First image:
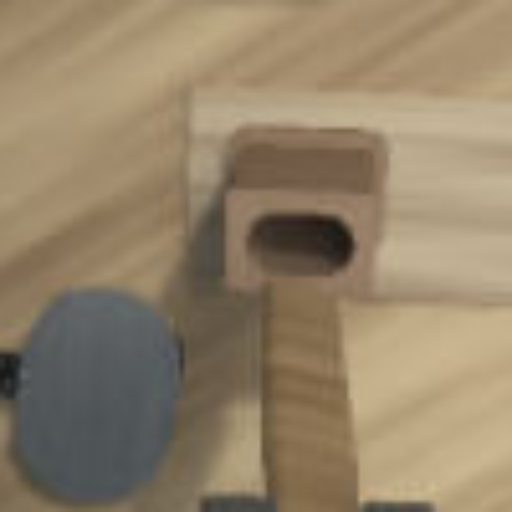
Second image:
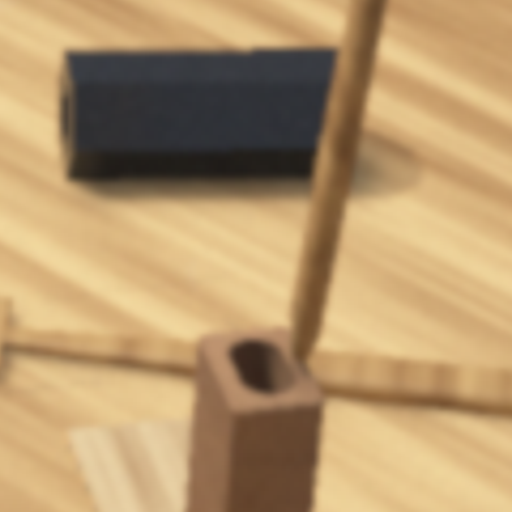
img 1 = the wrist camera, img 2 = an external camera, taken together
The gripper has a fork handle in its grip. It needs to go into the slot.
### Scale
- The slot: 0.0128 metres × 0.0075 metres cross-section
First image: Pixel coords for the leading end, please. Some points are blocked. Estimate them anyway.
[298, 289]
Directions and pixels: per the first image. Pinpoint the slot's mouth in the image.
[300, 244]
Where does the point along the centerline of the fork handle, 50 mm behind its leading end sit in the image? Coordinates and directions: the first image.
[309, 465]
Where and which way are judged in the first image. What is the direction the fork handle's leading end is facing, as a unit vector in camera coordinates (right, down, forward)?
[-0.04, -0.41, 0.91]
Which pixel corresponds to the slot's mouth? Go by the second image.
[261, 366]
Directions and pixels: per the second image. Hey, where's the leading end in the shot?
[299, 350]
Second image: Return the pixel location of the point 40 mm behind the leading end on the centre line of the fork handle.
[353, 76]
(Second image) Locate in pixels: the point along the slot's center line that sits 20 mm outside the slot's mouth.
[273, 237]
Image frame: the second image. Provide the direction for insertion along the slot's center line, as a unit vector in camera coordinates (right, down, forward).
[-0.11, 0.78, 0.61]
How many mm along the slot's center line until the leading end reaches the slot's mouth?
2 mm
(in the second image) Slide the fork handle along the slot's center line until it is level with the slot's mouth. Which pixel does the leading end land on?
[298, 362]
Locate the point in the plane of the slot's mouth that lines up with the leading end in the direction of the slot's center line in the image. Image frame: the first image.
[299, 285]
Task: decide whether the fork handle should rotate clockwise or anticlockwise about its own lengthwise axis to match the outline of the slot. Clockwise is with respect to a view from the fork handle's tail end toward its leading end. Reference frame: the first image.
anticlockwise
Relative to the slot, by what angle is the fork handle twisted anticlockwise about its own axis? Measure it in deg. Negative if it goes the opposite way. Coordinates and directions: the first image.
-14
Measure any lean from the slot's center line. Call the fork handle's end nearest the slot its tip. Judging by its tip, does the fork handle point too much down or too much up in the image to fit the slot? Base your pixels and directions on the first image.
up
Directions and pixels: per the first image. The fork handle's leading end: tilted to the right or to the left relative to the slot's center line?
left
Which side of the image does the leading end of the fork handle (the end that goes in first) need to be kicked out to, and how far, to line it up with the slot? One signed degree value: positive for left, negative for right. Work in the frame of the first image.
-3°
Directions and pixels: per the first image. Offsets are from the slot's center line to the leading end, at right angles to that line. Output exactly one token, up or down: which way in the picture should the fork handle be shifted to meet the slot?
up
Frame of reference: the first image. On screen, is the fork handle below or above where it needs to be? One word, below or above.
below
